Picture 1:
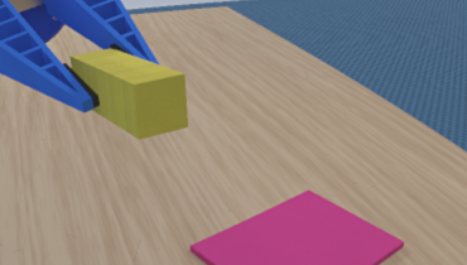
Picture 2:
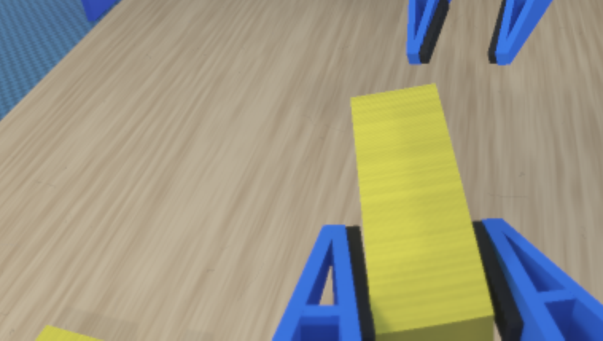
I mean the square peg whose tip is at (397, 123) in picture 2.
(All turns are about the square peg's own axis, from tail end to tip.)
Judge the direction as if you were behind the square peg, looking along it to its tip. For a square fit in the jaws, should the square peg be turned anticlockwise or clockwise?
Clockwise

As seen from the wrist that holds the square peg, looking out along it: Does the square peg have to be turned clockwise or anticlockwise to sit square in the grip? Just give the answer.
Clockwise

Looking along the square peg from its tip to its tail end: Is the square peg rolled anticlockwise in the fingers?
No

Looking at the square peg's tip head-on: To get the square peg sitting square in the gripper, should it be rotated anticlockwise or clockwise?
Anticlockwise
